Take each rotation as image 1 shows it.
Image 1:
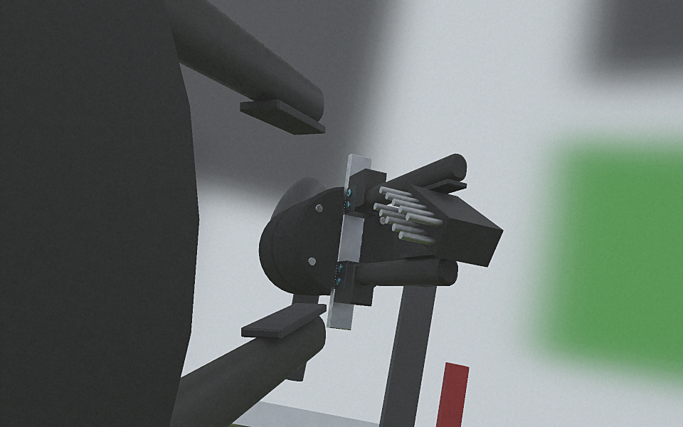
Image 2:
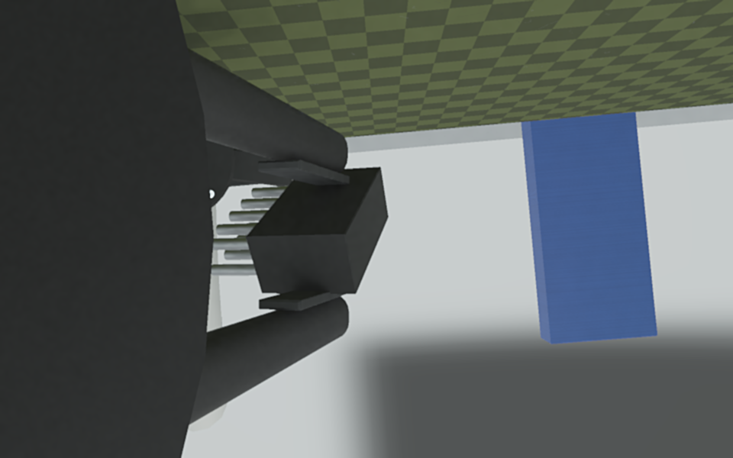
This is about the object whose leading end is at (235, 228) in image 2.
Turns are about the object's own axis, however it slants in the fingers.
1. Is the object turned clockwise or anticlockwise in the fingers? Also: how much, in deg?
Clockwise, 29 degrees
